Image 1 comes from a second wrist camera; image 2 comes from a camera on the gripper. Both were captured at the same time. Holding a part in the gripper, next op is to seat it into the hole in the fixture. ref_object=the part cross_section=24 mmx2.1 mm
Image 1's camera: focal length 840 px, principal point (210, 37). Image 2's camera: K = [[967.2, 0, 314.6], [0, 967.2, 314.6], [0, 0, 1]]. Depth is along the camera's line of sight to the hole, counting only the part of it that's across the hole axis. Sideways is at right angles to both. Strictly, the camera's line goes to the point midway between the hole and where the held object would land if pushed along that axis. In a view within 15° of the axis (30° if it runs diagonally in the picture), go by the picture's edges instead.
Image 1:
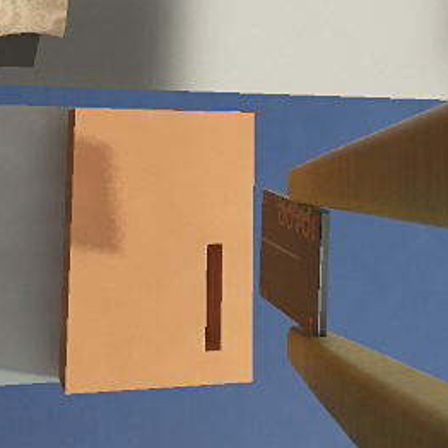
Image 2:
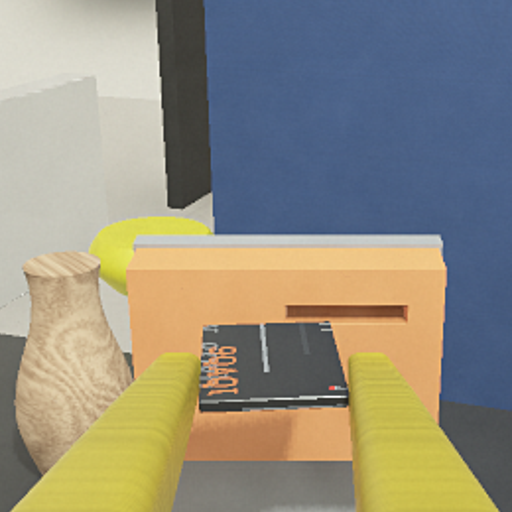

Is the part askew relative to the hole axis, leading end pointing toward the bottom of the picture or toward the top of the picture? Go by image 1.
up
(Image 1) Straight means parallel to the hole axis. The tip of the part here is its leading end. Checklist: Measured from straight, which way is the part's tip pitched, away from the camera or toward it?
The tip is pitched 3° toward the camera.
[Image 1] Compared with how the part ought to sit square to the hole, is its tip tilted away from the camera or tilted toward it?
Toward it
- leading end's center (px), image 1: (264, 241)
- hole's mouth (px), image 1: (213, 297)
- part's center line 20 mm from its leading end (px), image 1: (299, 260)
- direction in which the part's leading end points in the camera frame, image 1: [-0.30, 0.03, 0.95]
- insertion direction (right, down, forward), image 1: [-0.28, 0.12, 0.95]
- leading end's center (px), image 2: (266, 328)
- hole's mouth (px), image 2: (346, 314)
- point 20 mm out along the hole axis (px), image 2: (349, 354)
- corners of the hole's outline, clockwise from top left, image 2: (285, 306), (407, 306), (406, 323), (285, 323)
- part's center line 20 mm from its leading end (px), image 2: (271, 372)
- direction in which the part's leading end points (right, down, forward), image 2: [-0.09, -0.37, 0.93]
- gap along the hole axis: 20.5 mm
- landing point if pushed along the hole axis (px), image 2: (271, 289)
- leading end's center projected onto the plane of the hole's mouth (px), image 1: (236, 232)
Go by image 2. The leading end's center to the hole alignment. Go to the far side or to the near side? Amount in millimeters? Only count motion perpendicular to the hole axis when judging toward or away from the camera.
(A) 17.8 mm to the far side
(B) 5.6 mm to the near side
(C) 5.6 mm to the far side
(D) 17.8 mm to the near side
C
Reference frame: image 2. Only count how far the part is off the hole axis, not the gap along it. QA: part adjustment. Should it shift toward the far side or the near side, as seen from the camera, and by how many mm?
Far side, 5.6 mm
